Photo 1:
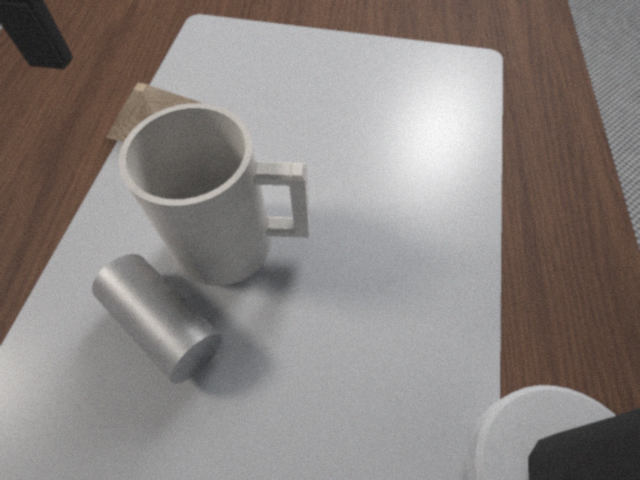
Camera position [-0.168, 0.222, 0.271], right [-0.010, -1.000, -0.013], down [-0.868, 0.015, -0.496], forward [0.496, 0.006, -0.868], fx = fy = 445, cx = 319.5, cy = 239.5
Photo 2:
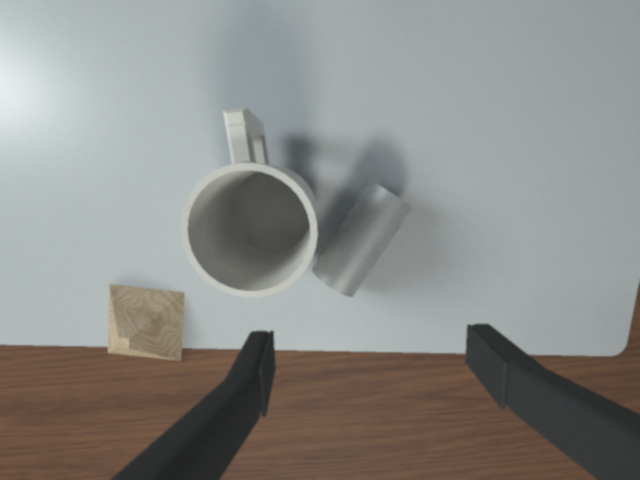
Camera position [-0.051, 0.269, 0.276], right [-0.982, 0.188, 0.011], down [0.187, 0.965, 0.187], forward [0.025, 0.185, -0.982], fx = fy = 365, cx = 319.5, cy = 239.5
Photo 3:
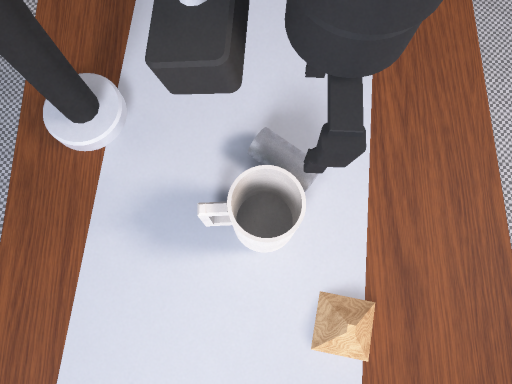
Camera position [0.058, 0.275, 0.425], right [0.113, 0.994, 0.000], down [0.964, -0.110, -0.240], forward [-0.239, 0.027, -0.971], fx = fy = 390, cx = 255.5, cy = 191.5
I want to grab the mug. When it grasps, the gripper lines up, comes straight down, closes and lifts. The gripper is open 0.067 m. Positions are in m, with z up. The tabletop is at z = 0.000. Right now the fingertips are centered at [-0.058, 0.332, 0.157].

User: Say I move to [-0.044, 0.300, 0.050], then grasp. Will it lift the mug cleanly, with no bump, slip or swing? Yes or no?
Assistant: Yes

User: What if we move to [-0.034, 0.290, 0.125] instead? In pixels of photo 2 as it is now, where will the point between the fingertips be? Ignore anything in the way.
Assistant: [285, 229]

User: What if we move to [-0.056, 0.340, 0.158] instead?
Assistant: [366, 368]
